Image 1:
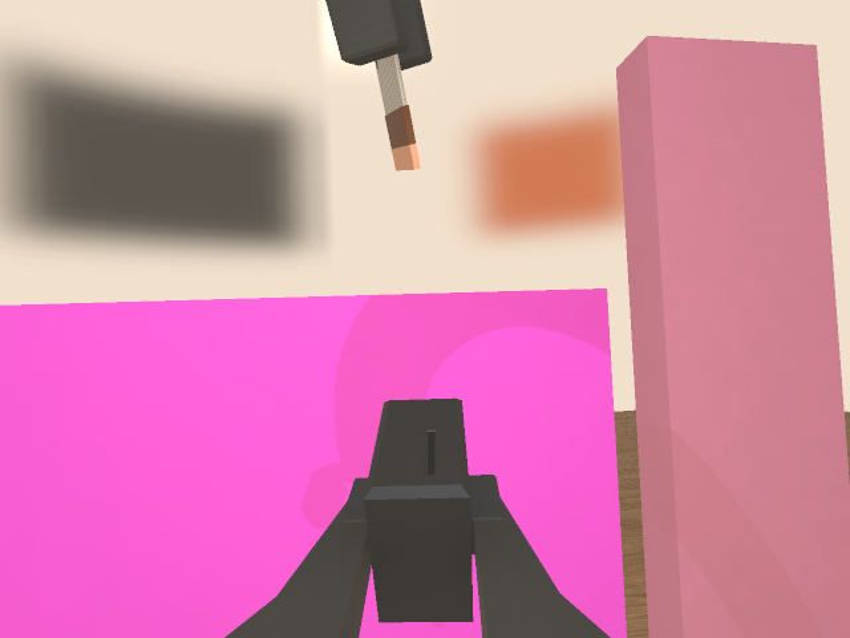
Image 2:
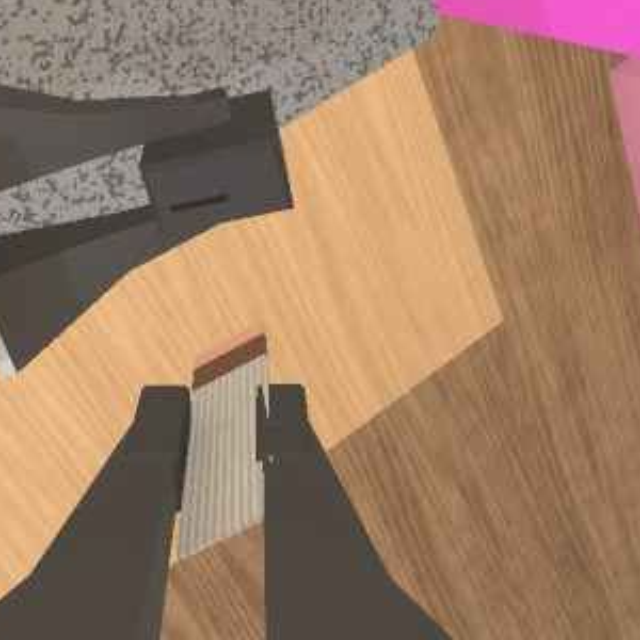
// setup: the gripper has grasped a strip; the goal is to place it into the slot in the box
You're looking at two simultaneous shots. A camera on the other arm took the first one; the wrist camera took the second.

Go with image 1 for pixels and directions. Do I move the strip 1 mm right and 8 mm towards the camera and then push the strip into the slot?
Not yet. Swing the strip's tail end 8° right, pivoting on its leading end. Twist it 18° clockwise, as seen from its tail end. Then make that move, and guide it straight in.
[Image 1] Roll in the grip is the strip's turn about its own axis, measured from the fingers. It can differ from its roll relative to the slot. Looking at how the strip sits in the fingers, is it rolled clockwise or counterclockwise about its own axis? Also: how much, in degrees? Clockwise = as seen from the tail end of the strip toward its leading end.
29° counterclockwise
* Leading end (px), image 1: (407, 169)
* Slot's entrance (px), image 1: (430, 451)
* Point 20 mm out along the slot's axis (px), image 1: (425, 365)
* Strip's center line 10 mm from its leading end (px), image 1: (395, 110)
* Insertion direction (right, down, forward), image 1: [0.05, 0.93, 0.36]
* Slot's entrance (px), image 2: (198, 203)
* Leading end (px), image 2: (230, 341)
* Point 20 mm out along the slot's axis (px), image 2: (196, 247)
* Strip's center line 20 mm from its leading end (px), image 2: (228, 412)
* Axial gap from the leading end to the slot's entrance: 56 mm
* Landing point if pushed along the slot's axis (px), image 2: (227, 191)
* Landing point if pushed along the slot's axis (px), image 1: (423, 430)
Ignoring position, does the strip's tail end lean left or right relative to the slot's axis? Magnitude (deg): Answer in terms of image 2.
1° left
